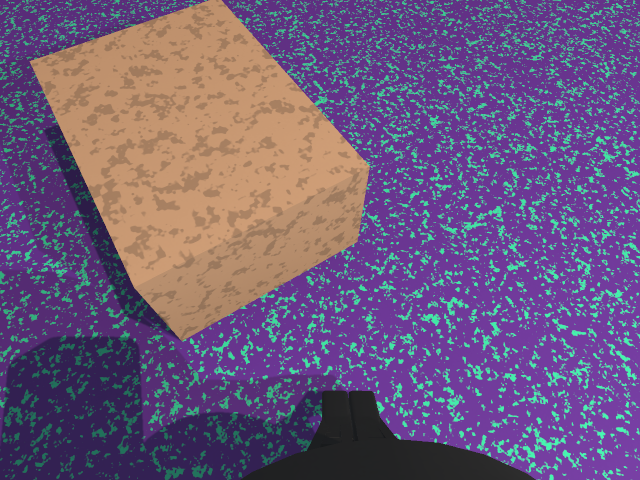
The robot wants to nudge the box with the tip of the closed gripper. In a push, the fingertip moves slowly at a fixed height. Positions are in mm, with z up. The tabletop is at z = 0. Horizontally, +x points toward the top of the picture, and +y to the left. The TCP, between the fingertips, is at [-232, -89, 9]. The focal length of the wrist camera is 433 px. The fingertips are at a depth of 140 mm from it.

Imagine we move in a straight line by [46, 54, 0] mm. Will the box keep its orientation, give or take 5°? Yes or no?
No

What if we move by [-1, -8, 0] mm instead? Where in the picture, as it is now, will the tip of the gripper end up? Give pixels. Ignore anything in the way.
[373, 406]
